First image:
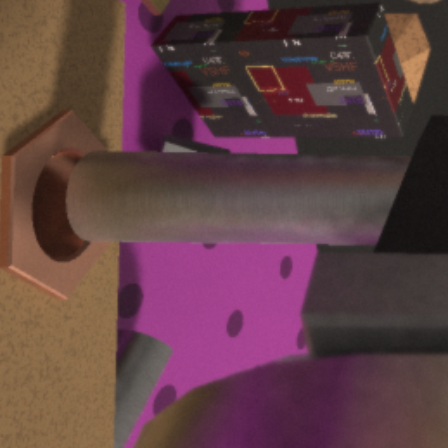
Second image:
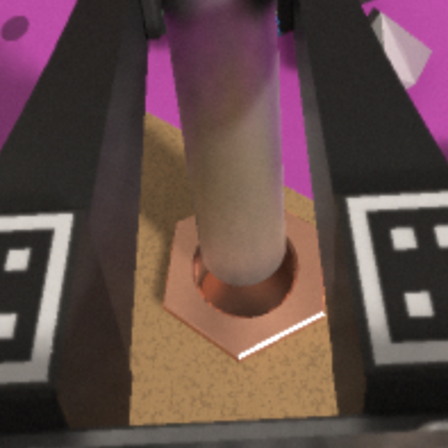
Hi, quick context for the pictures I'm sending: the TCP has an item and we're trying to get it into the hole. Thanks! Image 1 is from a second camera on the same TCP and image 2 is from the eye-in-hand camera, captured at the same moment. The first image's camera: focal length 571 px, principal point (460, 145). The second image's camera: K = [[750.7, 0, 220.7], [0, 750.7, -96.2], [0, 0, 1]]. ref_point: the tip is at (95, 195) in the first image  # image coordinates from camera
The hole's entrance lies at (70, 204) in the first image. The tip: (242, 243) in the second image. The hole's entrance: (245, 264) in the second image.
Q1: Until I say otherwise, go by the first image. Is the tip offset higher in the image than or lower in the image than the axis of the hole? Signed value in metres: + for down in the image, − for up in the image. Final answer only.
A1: -0.002

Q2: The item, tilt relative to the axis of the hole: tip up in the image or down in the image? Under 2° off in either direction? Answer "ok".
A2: ok

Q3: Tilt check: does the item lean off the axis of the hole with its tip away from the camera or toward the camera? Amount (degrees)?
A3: Away, 2°

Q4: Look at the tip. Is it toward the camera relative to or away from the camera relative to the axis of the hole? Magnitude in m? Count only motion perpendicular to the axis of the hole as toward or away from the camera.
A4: Away, 0.002 m

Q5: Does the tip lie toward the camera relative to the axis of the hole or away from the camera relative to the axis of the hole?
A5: Away
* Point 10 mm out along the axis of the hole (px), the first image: (118, 204)
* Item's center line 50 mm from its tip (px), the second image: (228, 96)
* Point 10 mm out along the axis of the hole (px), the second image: (243, 238)
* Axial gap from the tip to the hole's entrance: 0.004 m
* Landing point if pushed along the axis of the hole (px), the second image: (243, 254)
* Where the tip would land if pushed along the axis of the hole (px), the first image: (76, 195)

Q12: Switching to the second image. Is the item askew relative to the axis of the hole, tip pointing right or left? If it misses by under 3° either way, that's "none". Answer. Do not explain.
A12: none
